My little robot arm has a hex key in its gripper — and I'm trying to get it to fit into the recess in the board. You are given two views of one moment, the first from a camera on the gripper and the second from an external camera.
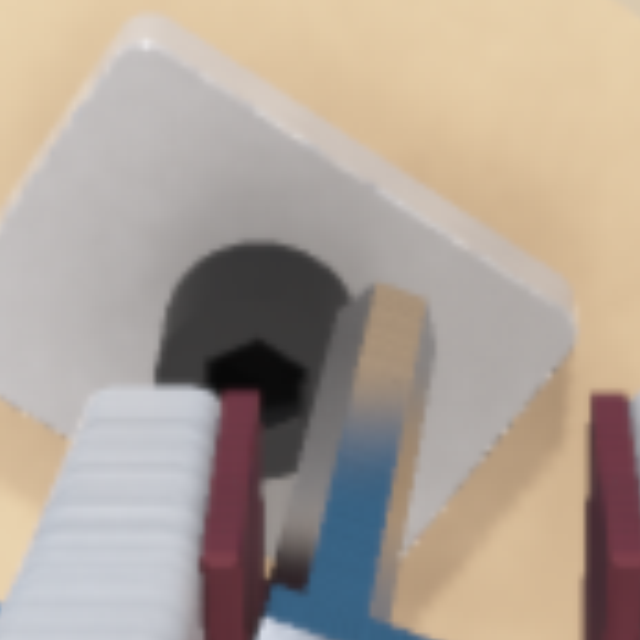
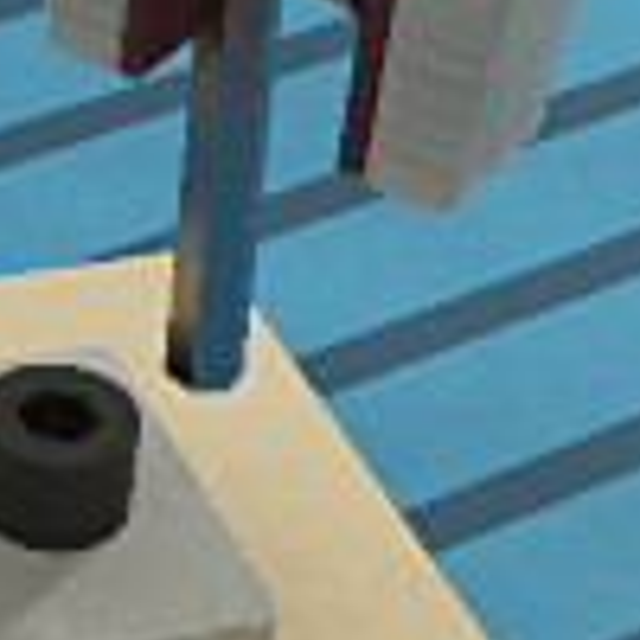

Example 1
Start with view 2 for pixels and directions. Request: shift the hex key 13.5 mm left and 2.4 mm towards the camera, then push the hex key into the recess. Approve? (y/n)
No. Tilt the hex key's back end 2 deg right and 5 deg towards the camera, pivoting on its tip. Twist it 16 deg clockwise, as seen from its back end. Then make that move, and slide it straight in.
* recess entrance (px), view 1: (255, 391)
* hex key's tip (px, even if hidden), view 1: (387, 326)
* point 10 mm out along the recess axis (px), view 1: (247, 452)
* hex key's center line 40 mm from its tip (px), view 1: (334, 579)
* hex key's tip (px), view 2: (203, 376)
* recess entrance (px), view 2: (59, 414)
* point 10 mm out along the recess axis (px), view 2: (69, 332)
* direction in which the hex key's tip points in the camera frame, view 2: [-0.05, 0.90, 0.44]
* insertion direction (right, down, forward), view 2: [-0.07, 0.85, 0.51]
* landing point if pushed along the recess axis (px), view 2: (197, 418)
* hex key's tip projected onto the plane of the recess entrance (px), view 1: (388, 296)
